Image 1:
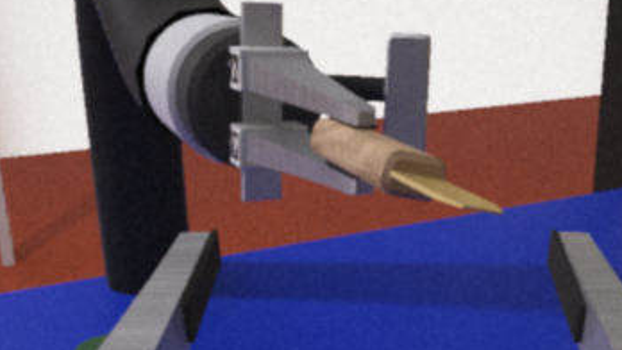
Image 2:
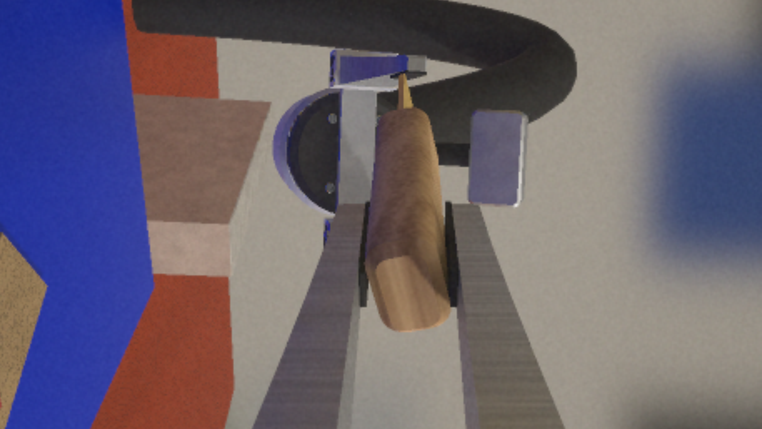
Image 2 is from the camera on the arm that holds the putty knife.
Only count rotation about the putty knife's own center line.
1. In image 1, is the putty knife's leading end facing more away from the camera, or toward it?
Toward
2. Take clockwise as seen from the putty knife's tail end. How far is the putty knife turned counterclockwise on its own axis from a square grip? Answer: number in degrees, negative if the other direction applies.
13
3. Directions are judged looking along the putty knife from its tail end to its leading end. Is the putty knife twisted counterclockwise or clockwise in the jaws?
Counterclockwise
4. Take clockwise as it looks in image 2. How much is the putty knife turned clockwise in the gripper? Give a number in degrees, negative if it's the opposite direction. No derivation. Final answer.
-13
